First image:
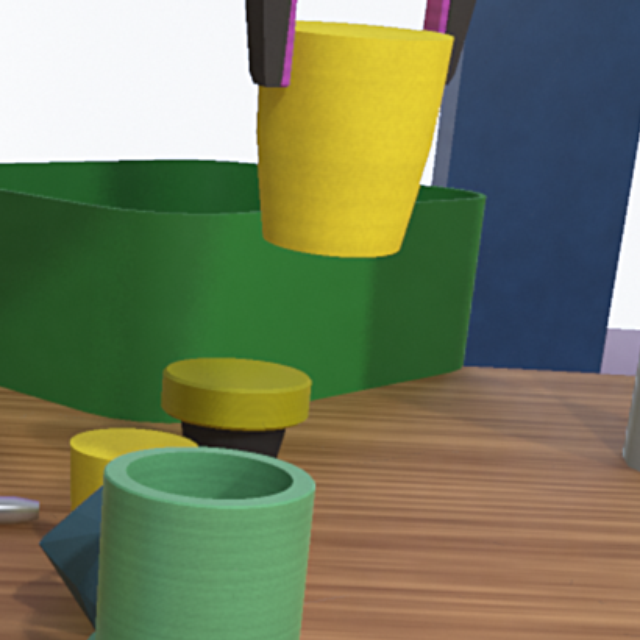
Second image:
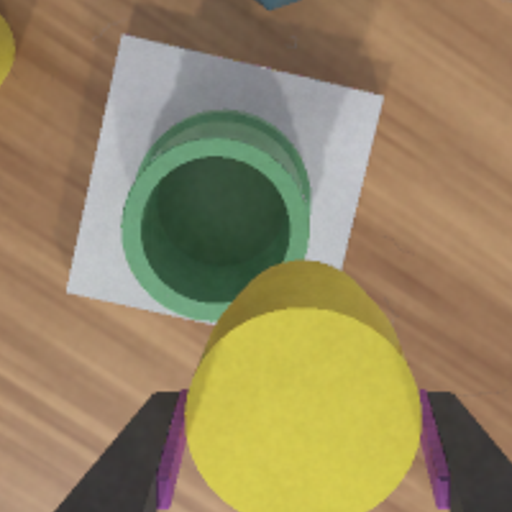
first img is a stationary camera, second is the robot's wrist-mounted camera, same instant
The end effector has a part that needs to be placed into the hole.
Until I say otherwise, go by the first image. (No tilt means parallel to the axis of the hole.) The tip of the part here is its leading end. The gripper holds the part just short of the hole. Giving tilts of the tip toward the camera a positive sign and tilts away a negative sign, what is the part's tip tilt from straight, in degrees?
-5°
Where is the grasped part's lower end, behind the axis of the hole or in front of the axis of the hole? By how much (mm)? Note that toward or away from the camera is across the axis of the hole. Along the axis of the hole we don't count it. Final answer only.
behind, 4.2 mm
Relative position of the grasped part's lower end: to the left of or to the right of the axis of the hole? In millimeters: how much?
right, 18.0 mm
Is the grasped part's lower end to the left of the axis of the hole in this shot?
no
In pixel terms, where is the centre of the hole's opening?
(209, 474)
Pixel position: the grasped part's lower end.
(331, 241)
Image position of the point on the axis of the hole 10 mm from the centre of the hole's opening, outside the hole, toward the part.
(213, 421)
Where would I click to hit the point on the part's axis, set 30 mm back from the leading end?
(352, 59)
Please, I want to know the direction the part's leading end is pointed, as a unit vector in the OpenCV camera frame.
[-0.06, 0.90, 0.43]
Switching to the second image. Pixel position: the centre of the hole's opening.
(215, 230)
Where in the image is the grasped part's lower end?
(303, 329)
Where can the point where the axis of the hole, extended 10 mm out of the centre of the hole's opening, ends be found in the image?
(213, 240)
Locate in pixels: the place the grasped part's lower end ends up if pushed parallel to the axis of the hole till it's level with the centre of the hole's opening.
(295, 269)
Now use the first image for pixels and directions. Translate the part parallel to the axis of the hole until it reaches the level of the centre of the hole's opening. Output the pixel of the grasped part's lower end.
(307, 476)
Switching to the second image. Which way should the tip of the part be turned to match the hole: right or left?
Left
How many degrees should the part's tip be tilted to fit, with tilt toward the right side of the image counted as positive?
-2°
